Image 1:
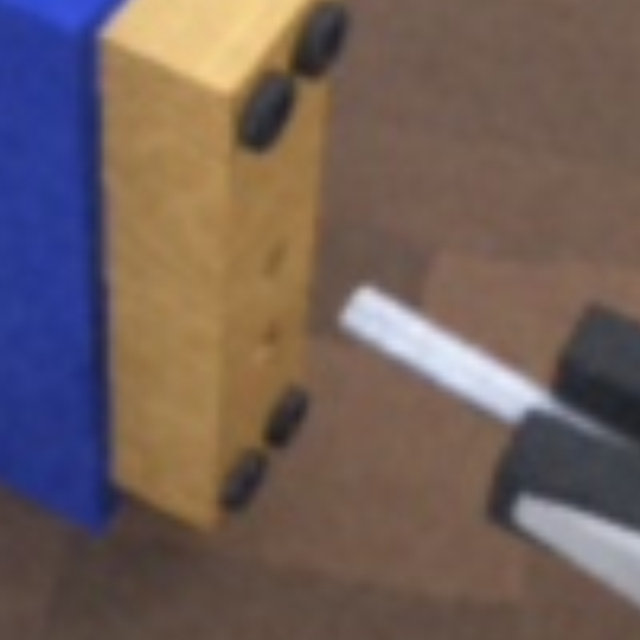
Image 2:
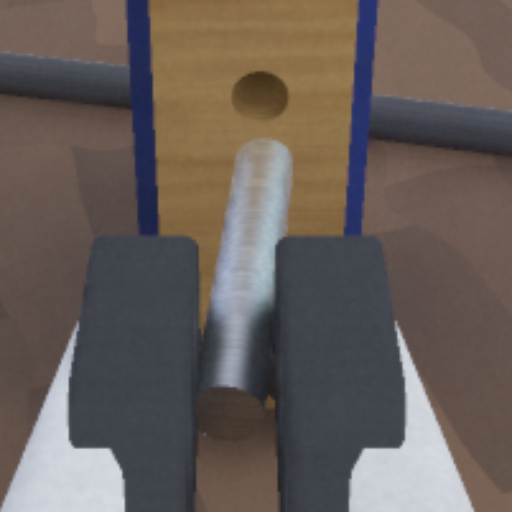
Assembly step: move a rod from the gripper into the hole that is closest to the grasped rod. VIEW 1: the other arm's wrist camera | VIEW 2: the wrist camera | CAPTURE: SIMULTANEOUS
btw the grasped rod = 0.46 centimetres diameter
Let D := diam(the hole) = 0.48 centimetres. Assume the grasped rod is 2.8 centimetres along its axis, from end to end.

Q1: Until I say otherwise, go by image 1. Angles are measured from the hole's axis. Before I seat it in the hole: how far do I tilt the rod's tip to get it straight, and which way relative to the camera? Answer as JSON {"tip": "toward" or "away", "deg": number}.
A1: {"tip": "toward", "deg": 2.9}
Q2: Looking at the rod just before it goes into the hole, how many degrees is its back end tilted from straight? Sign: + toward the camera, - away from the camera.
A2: +2.9°
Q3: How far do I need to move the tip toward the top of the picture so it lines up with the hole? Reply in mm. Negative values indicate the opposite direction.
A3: +1
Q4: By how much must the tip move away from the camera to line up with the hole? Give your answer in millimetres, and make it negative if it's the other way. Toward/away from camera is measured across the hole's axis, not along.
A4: -1
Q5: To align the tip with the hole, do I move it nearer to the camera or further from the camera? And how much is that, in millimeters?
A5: Nearer, 1 mm
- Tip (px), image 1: (354,309)
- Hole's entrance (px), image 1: (273,263)
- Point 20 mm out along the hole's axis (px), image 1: (478,360)
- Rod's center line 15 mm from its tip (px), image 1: (500,394)
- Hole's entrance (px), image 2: (260,97)
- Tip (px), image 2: (264,162)
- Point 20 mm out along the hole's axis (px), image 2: (264,236)
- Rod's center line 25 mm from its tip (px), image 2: (232,376)
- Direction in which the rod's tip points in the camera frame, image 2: [0.10, -0.58, 0.81]
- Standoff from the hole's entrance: 8 mm
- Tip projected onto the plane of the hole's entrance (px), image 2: (262,112)
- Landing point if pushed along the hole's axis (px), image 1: (274,270)
